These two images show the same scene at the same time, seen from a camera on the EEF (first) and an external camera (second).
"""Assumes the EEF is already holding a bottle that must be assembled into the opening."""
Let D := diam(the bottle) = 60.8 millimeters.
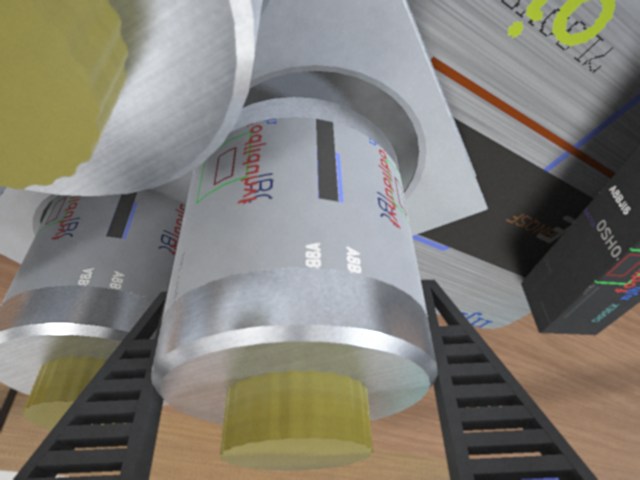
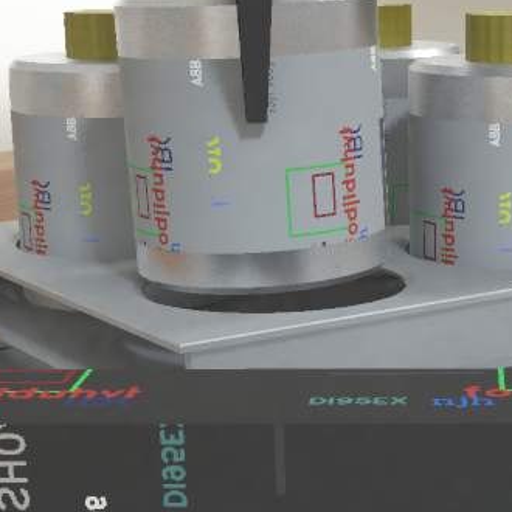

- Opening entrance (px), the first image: (315,168)
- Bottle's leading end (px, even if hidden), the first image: (298,178)
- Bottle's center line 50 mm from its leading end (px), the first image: (297,328)
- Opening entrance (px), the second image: (275,281)
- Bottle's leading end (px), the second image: (265,267)
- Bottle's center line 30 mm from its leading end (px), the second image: (256,144)
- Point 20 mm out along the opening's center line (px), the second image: (272,198)
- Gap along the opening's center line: 2 mm
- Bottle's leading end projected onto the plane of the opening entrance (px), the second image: (266,276)
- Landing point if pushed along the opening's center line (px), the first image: (298,173)
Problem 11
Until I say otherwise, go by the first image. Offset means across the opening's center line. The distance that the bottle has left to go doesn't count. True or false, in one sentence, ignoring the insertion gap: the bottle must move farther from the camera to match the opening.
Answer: False, it must not move farther from the camera.
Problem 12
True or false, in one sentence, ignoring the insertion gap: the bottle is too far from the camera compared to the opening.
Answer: True, it is too far from the camera.
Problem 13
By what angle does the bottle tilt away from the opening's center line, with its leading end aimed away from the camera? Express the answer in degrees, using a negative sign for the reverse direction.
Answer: -2
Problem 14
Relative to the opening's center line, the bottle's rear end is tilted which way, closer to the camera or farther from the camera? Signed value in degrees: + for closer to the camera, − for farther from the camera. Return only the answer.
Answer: -2
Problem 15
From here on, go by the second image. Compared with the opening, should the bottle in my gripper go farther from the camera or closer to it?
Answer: It should go closer to the camera.
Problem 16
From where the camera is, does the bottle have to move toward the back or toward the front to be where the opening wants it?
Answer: front
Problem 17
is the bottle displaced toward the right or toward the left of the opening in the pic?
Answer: toward the left
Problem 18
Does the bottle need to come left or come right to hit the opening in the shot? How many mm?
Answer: Right, 2 mm
